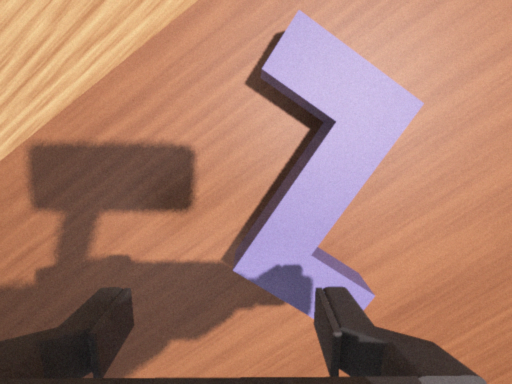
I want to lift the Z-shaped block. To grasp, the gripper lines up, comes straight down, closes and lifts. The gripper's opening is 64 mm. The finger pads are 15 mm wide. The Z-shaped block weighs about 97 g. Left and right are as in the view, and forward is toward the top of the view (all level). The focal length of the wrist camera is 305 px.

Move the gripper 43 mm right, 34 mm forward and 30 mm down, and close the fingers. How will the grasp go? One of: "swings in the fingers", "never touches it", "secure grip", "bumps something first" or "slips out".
never touches it
